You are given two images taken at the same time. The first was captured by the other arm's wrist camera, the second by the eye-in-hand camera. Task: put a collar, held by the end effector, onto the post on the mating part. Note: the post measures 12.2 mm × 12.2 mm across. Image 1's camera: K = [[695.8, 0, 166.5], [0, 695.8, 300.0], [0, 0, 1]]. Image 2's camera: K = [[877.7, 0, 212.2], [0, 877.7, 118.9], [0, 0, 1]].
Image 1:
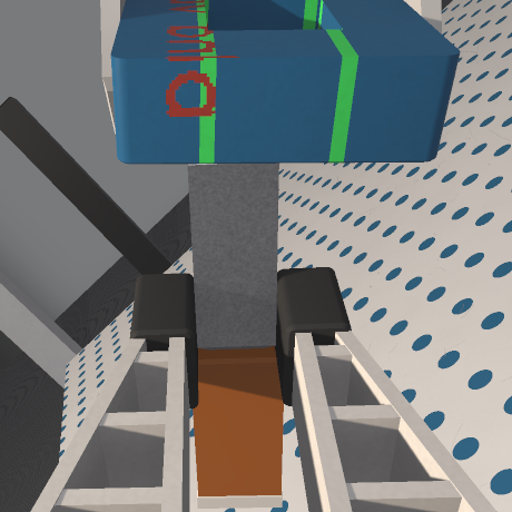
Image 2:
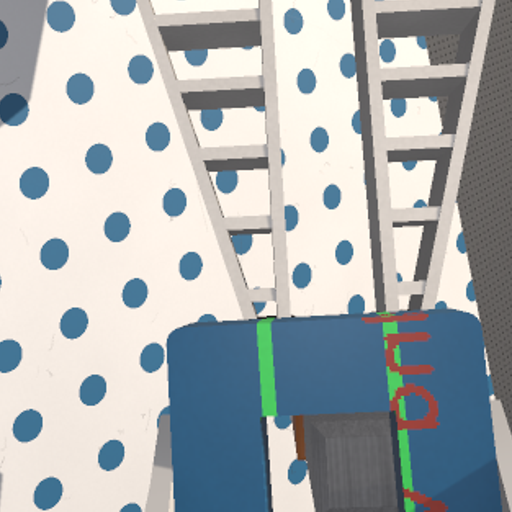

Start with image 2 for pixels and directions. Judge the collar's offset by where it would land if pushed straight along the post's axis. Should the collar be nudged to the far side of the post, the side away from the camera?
Yes
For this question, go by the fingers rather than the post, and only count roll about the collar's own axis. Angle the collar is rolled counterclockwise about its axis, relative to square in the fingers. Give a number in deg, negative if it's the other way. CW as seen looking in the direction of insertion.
0
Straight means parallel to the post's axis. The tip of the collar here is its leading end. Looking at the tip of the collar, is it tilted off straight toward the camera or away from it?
Away
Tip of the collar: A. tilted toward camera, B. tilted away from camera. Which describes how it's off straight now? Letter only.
B
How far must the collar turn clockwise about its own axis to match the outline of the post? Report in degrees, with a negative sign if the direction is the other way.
1
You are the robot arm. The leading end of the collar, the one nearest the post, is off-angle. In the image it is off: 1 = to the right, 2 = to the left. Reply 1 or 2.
1
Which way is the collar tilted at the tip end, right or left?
Right
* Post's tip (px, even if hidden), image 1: (231, 135)
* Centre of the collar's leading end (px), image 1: (262, 106)
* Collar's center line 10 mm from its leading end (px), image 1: (267, 28)
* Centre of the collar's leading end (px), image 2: (331, 463)
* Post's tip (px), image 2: (361, 471)
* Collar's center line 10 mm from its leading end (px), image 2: (332, 481)
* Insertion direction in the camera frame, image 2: [0.06, 0.11, 0.99]
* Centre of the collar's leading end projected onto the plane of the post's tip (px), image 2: (328, 453)
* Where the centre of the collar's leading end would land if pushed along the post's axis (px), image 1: (261, 139)
